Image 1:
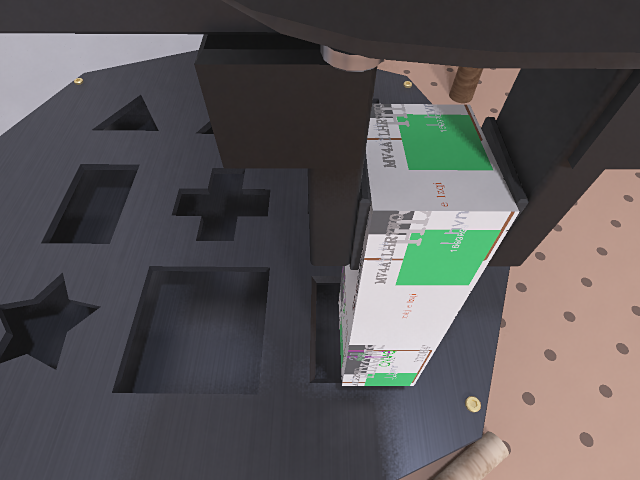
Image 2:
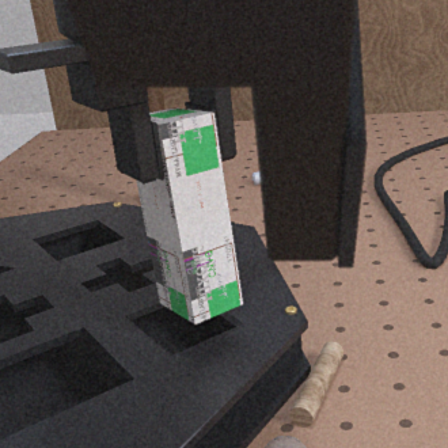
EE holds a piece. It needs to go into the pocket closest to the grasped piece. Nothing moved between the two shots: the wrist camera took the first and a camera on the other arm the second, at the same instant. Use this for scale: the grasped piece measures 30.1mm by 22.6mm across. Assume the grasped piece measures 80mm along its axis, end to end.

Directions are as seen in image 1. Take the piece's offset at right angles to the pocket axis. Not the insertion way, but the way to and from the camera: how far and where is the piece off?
7.7 mm too close to the camera
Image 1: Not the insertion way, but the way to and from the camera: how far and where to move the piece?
7.7 mm farther from the camera
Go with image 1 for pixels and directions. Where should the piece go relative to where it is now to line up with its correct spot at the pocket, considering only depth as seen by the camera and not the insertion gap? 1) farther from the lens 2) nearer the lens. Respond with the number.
1
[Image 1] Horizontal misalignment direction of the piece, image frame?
right
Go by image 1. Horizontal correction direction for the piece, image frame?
left
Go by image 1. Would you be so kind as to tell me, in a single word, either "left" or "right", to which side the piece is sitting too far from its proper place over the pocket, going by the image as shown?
right
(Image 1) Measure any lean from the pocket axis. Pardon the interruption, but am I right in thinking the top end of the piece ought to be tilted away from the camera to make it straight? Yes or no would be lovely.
No
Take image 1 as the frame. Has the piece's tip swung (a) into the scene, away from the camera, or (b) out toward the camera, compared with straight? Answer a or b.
b
